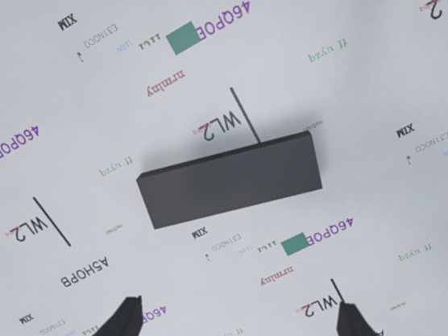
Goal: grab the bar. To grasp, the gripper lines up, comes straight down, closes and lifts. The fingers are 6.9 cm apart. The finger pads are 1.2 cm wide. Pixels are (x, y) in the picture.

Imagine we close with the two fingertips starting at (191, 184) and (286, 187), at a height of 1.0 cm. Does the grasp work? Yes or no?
No
